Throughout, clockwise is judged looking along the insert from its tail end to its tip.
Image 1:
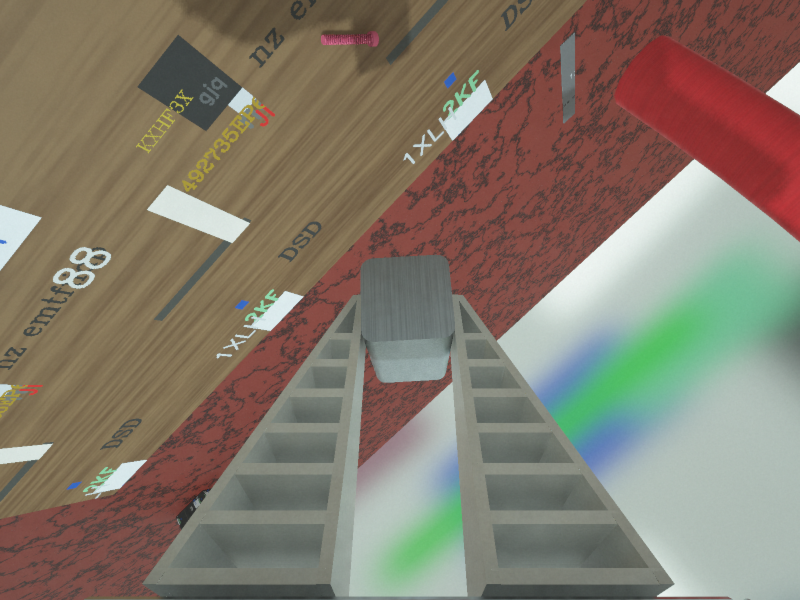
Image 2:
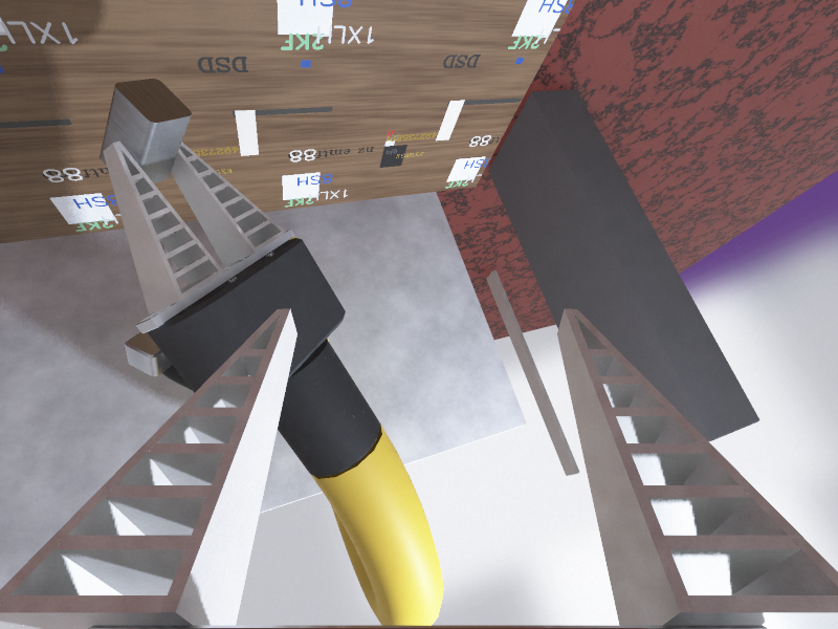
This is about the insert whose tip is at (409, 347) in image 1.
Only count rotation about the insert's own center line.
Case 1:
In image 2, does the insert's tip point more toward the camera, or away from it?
toward
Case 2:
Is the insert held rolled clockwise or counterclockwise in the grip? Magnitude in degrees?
3° counterclockwise
